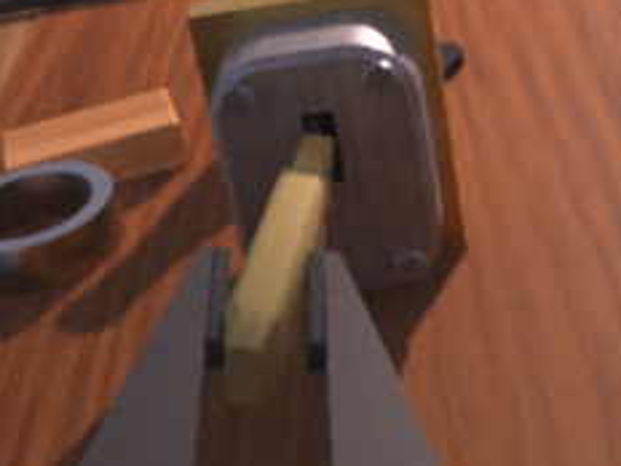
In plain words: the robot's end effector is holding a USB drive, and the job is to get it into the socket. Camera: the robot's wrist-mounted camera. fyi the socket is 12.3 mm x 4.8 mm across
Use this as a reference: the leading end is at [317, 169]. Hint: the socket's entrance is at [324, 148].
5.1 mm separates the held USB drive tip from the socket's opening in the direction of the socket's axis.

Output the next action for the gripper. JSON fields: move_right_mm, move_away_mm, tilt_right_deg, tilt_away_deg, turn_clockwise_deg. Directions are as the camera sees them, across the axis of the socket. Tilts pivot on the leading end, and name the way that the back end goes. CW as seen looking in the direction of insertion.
{"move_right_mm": 0.6, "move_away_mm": -1.1, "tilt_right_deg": 7, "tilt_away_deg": -2, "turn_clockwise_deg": -13}

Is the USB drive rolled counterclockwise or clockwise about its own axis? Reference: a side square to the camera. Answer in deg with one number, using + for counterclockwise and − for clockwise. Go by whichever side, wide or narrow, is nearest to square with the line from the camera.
15

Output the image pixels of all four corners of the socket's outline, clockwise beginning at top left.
[301, 115], [332, 110], [346, 180], [315, 184]

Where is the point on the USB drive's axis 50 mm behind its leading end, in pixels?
[246, 365]

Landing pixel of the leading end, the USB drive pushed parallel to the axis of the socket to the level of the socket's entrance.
[319, 153]

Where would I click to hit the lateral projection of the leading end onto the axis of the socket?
[322, 163]
